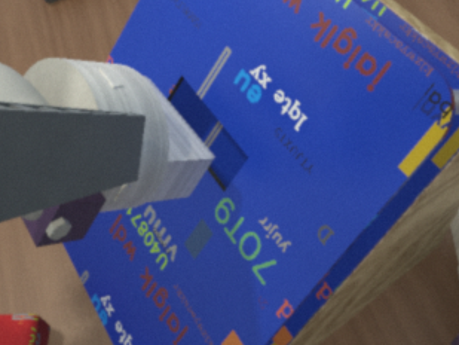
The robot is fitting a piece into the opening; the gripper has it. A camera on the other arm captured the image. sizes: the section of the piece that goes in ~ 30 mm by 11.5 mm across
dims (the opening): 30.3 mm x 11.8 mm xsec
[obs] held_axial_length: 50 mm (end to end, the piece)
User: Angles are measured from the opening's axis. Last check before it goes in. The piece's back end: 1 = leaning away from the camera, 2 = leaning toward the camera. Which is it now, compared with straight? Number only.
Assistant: 2
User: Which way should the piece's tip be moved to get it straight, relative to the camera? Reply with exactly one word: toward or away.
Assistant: toward
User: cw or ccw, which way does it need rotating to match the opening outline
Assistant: cw
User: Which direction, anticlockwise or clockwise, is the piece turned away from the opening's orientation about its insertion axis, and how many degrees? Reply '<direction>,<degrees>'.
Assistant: anticlockwise,2.9
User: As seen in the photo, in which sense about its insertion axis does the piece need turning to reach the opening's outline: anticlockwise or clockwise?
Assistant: clockwise
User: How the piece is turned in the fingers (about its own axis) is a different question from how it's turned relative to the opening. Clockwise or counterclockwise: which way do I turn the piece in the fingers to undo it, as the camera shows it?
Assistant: counterclockwise
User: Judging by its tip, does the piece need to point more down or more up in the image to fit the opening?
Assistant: up
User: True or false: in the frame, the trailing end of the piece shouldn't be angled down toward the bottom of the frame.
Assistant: False
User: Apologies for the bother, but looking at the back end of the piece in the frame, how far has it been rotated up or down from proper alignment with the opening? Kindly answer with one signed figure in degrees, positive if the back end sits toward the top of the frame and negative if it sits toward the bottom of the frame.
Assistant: +2.2°
